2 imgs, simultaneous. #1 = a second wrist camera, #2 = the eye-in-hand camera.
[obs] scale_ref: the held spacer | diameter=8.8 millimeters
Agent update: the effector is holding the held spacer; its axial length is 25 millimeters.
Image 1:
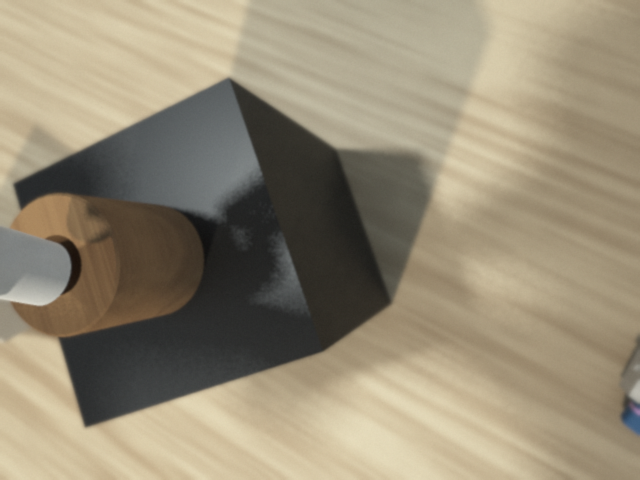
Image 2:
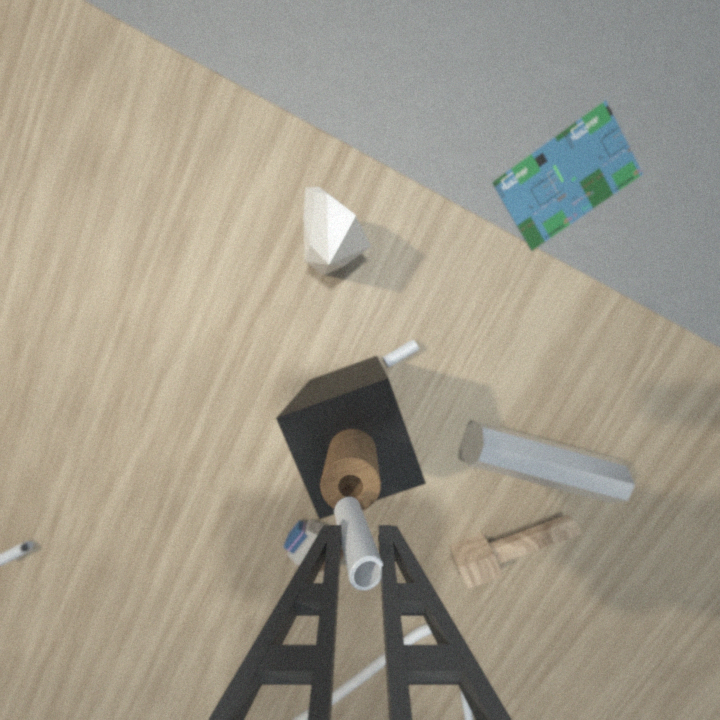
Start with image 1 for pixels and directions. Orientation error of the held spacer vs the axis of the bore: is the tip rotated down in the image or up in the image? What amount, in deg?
down, 14°
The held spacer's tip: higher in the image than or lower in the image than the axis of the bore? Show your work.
Tip at (44, 273), bore at (56, 265)
Gap along the axis ≈ 6.6 mm
Pushed straight in, it lands at (78, 271)
Its miss has a component of 7.2 px down in the image
Scale that way ≈ 6.75 px/mm
Offset = 7.2 / 6.75 = 1.1 mm
Answer: lower
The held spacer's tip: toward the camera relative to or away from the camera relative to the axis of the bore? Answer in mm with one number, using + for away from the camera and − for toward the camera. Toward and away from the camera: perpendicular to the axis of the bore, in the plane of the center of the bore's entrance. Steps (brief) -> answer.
Image 1: tip at (44, 273), bore at (56, 265)
Image 2: tip at (347, 509), bore at (350, 486)
Let g be the gap along the axis, d the offset away from image 1's camera, and s the offset downward in image 1
s ≈ 1.1 mm
In image 1 it looks 1.5 mm out along the axis: 0.67 g + 0.75 d - 0.01 s = 1.5
In image 2 it looks 7.0 mm out along the axis: 0.56 g - 0.82 d + 0.1 s = 7.0
Solving: g = 6.6 mm, d = -3.9 mm
Answer: -3.9
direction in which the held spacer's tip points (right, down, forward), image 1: [0.33, 0.24, 0.91]
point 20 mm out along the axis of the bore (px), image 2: (348, 530)
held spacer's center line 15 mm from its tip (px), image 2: (357, 543)
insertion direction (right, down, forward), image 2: [0.00, -0.14, 0.99]
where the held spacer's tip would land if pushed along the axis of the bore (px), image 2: (348, 496)
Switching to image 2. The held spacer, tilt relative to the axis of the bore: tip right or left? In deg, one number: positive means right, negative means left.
-13
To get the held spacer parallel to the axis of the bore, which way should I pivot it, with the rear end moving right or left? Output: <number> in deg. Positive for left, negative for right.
13
